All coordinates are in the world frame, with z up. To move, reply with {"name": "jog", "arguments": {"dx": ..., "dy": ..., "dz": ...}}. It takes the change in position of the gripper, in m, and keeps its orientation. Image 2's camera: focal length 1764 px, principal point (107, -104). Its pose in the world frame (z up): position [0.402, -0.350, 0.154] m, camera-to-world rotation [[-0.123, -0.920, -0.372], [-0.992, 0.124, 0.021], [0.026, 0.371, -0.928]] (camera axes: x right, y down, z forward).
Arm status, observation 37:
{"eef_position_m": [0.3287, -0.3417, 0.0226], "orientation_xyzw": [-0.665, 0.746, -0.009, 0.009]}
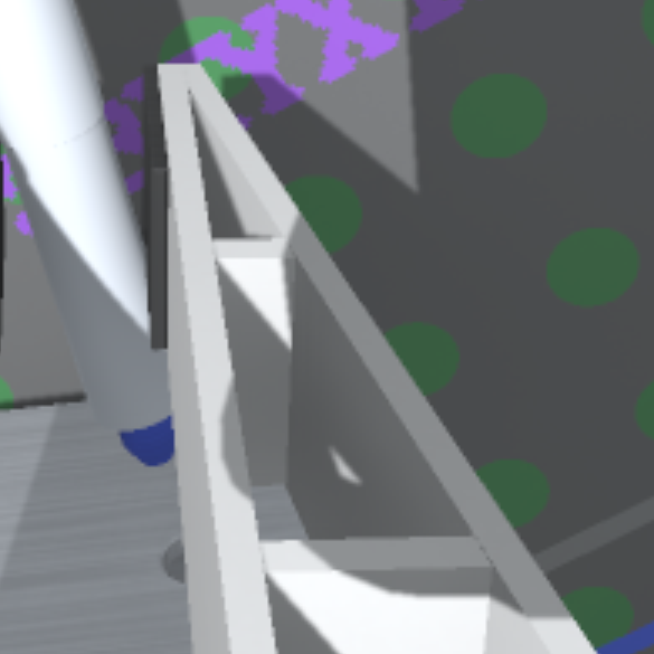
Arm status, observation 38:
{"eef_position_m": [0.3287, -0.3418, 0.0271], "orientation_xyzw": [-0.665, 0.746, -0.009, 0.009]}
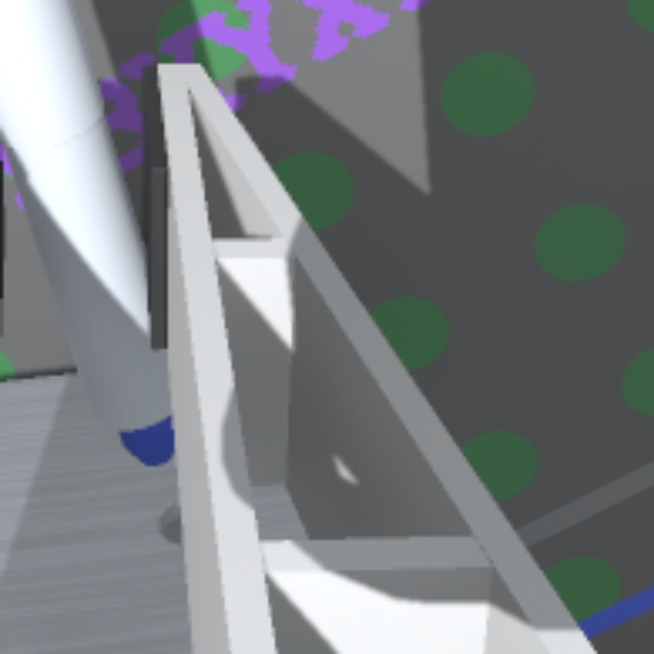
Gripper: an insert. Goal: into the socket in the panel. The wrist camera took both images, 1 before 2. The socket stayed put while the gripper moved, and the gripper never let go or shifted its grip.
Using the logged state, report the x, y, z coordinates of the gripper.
[0.3287, -0.3418, 0.0271]
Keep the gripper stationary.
{"name": "jog", "arguments": {"dx": 0.0000, "dy": 0.0000, "dz": 0.0000}}
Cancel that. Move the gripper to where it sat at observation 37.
{"name": "jog", "arguments": {"dx": 0.0000, "dy": 0.0001, "dz": -0.0045}}
